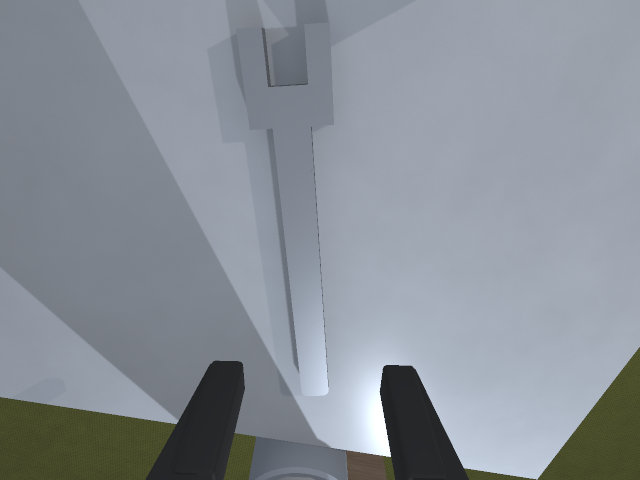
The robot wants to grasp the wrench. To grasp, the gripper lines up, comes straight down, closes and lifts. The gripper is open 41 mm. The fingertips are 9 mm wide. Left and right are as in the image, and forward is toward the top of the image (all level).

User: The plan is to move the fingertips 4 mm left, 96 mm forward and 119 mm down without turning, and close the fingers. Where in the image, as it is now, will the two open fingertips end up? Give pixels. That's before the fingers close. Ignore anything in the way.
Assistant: (264, 36) and (349, 39)

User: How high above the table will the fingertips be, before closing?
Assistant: 9 mm

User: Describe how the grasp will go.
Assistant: A finger hits the wrench on the way in.

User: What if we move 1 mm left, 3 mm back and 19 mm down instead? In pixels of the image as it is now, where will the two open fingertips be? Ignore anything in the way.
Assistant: (251, 340) and (368, 343)

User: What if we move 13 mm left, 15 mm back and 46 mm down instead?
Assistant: (238, 319) and (333, 321)
